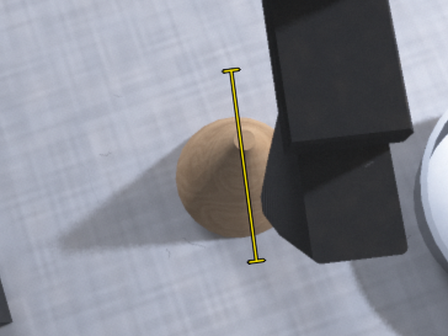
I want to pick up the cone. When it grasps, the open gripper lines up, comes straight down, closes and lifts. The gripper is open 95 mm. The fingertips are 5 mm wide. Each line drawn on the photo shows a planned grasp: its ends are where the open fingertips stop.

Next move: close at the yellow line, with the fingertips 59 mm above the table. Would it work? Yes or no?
Yes
